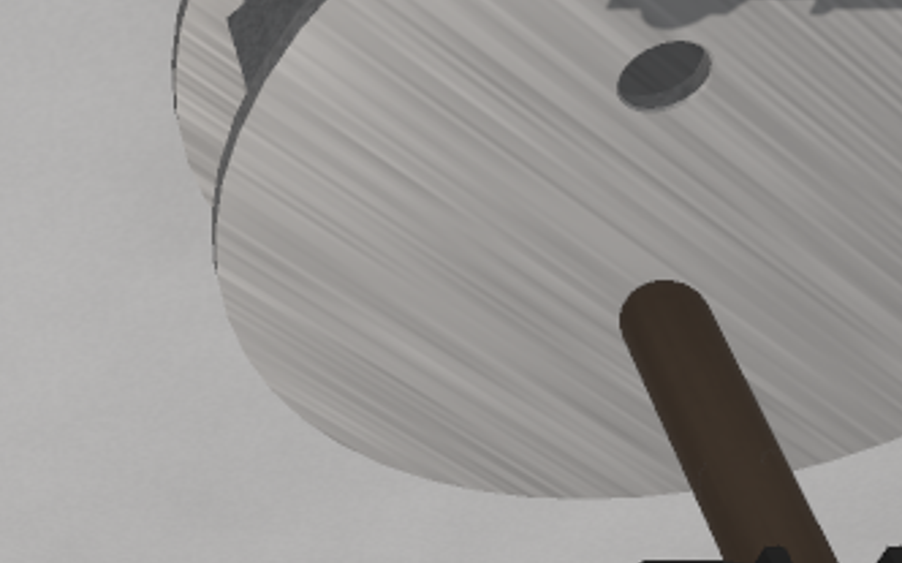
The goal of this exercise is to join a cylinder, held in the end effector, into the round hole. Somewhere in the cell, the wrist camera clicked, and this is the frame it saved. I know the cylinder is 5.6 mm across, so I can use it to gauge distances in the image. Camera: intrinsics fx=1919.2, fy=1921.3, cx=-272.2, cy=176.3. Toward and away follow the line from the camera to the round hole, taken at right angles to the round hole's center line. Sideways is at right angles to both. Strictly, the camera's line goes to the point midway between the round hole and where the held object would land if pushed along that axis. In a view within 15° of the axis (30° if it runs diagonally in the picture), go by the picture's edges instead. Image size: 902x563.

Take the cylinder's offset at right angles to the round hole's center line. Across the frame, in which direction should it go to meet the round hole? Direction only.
right
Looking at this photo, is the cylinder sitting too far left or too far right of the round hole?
It's sitting too far left.
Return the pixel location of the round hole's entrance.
(665, 77)
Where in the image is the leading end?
(651, 291)
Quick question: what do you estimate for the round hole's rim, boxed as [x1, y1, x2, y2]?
[619, 43, 712, 110]
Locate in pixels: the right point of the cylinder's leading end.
(670, 284)
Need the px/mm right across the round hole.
14.8
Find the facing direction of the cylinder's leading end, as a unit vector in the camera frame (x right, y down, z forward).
[0.00, -0.69, 0.73]
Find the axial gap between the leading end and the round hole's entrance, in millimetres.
21
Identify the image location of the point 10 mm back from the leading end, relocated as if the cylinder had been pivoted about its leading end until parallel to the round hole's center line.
(706, 407)
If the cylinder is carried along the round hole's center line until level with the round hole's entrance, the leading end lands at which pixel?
(554, 88)
